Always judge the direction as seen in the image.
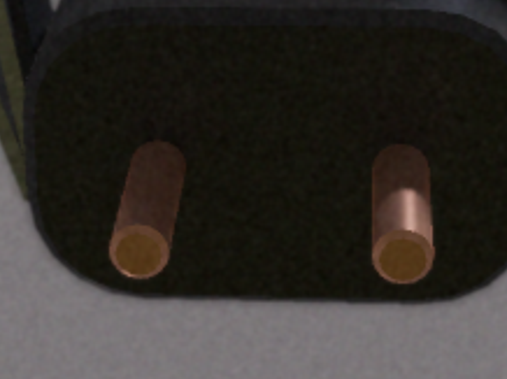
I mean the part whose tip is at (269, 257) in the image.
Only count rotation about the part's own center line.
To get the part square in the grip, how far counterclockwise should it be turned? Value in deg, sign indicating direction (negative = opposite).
16

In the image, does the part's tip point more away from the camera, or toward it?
Toward

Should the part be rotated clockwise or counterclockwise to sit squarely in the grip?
Counterclockwise
